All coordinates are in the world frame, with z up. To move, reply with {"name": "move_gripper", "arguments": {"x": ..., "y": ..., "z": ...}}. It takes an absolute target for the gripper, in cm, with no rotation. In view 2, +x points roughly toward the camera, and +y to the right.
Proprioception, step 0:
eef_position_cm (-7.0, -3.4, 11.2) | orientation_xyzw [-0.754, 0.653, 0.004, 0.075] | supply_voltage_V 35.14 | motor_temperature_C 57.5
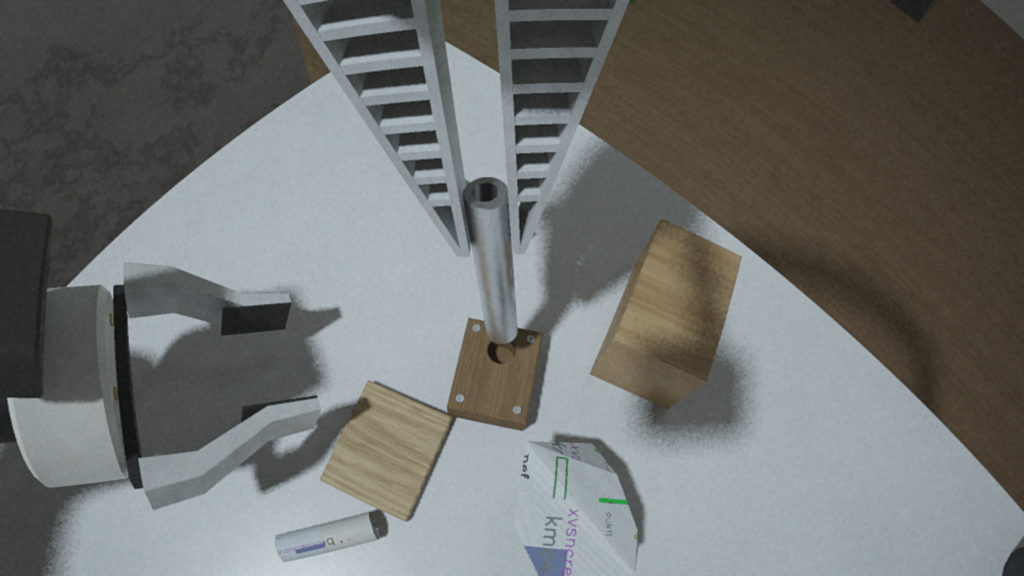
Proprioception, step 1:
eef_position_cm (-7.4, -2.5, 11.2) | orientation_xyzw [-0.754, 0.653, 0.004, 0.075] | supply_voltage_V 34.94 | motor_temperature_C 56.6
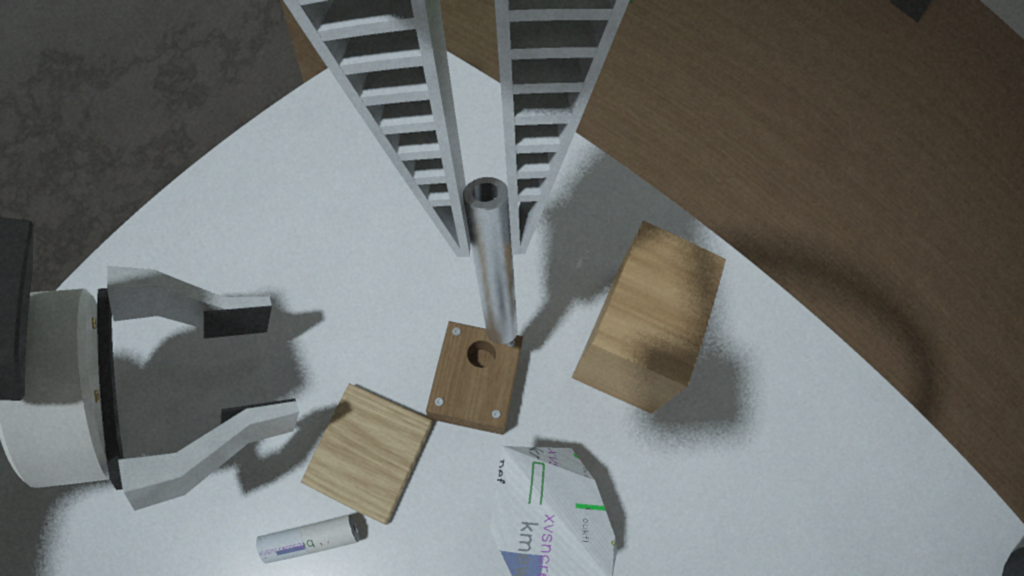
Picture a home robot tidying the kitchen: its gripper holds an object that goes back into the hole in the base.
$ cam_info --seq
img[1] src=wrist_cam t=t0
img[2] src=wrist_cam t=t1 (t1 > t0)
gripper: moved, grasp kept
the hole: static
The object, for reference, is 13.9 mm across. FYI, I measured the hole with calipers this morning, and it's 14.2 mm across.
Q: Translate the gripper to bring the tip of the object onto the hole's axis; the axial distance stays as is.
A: {"name": "move_gripper", "arguments": {"x": -7.1, "y": -3.3, "z": 11.2}}
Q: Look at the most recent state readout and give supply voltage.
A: 34.94 V
